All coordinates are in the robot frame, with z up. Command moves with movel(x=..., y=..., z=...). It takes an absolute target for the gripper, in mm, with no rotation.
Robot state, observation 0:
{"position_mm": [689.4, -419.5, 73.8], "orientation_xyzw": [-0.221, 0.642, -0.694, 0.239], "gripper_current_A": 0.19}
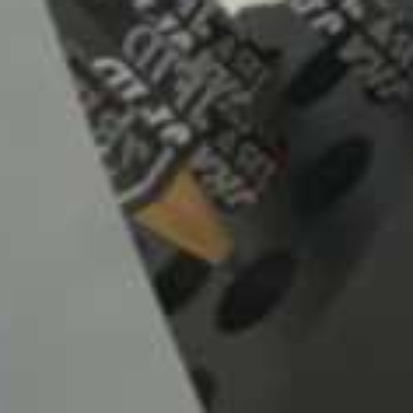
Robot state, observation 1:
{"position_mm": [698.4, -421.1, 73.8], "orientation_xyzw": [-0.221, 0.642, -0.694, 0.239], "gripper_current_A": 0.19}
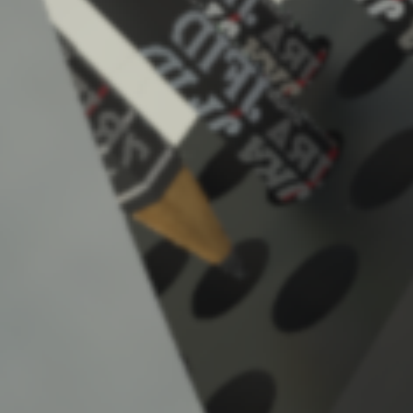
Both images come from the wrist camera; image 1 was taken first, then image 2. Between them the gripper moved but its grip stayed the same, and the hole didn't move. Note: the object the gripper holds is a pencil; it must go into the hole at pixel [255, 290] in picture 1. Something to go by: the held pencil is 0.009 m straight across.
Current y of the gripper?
-421.1 mm
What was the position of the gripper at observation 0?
[689.4, -419.5, 73.8]
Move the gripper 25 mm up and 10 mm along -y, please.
movel(x=698.4, y=-431.1, z=98.8)
